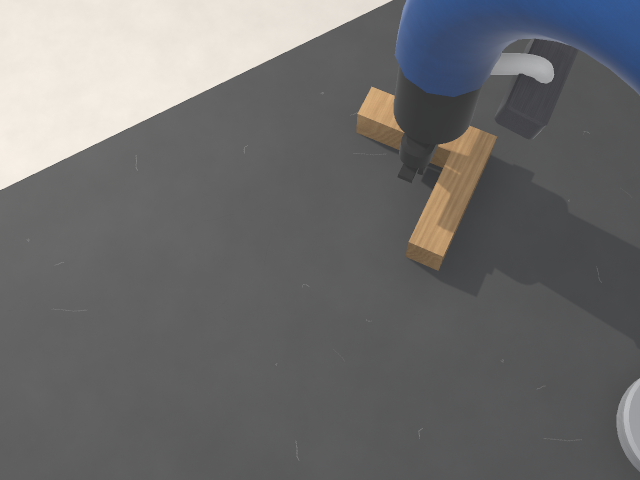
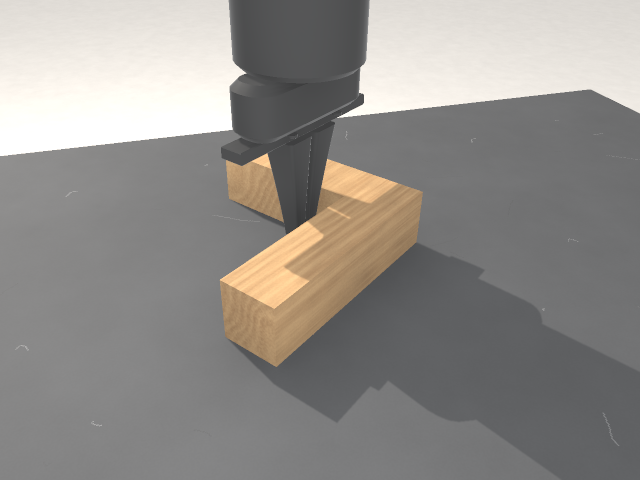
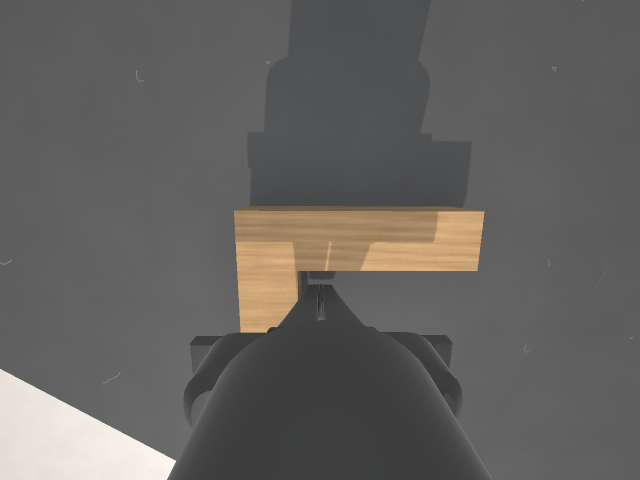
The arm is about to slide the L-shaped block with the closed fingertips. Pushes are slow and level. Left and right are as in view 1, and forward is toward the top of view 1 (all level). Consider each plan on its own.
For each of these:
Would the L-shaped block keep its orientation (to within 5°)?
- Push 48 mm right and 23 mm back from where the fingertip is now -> Yes.
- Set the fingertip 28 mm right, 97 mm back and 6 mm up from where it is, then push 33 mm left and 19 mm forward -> No.
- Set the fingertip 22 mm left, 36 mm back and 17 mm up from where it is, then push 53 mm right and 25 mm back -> No.
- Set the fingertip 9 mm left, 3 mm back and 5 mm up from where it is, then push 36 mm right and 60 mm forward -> No.
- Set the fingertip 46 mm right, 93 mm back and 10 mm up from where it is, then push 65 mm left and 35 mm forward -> No.
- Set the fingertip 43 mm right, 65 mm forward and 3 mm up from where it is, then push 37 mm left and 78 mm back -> Yes.
